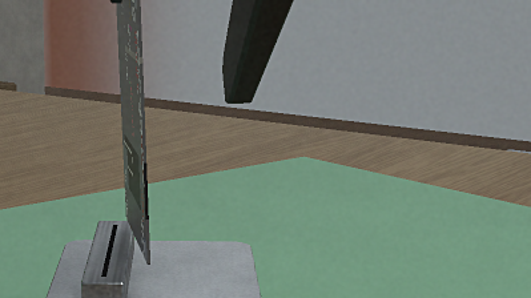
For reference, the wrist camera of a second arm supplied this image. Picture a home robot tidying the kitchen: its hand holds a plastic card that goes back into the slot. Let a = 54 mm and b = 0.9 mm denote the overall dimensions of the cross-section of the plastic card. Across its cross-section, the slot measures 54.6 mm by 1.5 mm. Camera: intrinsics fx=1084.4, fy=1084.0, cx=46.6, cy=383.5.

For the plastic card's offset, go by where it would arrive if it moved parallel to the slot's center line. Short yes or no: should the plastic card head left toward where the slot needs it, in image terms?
Yes
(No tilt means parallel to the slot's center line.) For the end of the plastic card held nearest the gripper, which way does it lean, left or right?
left
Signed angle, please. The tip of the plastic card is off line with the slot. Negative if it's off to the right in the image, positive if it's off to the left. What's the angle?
-3°
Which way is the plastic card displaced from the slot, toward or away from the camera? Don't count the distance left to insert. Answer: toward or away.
away
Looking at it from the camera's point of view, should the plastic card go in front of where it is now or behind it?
front
